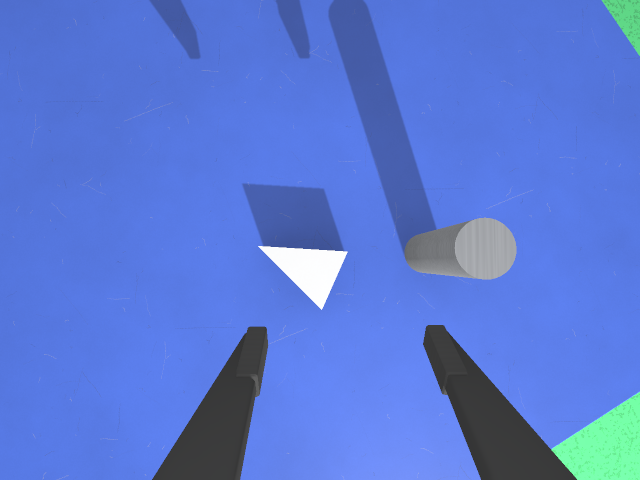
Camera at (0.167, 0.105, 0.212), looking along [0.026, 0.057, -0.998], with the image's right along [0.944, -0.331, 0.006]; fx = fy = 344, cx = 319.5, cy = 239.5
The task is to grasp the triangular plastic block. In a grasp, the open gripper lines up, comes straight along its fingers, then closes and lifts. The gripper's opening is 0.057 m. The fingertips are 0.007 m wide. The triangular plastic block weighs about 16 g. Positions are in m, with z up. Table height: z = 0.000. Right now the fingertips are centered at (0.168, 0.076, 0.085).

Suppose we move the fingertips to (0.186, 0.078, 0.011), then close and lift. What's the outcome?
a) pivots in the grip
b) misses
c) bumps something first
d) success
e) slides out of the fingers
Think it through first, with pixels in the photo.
Open fingertips: (314, 295) and (412, 295)
Their height above the table: 0.011 m
Way in: a finger hits the triangular plastic block at (313, 301).
Answer: c

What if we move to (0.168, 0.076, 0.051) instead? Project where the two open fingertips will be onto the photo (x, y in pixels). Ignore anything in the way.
(278, 320) and (401, 319)

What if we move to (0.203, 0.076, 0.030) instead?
(345, 291) and (453, 290)

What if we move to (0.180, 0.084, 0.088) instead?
(291, 307) and (450, 306)

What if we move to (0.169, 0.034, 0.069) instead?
(309, 426) and (450, 424)
